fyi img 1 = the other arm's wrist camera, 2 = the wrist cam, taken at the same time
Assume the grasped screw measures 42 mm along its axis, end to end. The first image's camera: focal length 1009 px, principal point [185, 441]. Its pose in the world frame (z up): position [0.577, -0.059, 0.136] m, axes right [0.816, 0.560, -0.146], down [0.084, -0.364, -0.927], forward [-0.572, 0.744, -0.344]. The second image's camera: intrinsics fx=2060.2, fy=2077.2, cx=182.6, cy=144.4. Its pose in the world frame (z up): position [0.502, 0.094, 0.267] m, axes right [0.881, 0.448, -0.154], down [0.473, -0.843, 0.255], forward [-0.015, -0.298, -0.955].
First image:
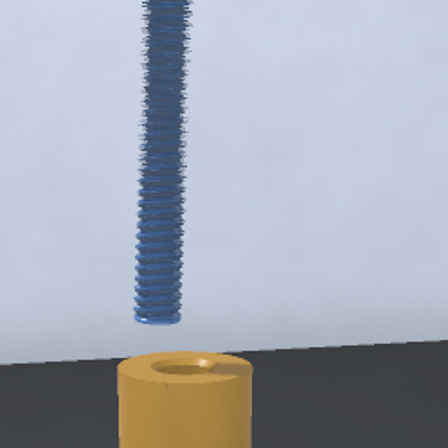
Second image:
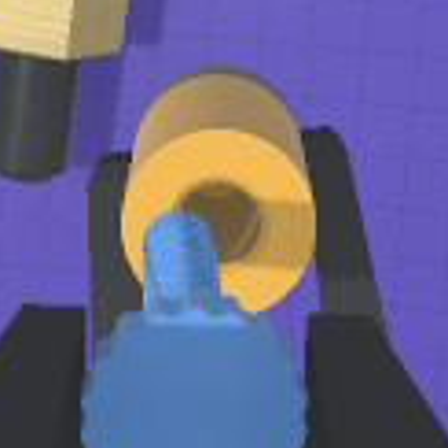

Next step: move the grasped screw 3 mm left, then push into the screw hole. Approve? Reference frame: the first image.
No. That move goes the wrong way. Tilt the grasped screw's rear end 2° left, pivoting on its tip. Move the grasped screw 3 mm right. Then guide it straight in.
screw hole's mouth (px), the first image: [185, 366]
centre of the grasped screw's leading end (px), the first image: [157, 320]
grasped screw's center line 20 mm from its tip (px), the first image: [162, 149]
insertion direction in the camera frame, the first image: [0.00, 0.95, 0.31]
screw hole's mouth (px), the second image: [218, 225]
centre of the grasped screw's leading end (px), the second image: [177, 243]
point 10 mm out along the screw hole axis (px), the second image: [218, 255]
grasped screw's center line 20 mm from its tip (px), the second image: [184, 315]
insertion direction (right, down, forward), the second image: [0.01, -0.20, 0.98]
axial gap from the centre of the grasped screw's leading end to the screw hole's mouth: 6 mm
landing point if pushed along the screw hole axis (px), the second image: [178, 226]
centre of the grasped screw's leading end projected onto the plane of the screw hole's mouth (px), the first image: [157, 365]
